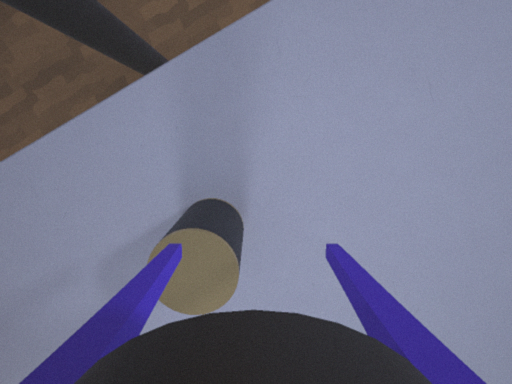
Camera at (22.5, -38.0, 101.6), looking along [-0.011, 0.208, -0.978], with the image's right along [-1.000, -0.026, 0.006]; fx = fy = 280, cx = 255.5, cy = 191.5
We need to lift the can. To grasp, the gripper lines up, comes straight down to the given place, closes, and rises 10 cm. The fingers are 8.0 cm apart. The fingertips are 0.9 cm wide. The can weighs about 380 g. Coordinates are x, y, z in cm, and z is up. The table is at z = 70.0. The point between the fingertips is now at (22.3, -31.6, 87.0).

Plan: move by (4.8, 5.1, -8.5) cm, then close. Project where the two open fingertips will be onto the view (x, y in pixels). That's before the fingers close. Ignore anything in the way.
(153, 262) and (243, 262)

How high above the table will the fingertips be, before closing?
8.5 cm

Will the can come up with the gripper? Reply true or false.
true
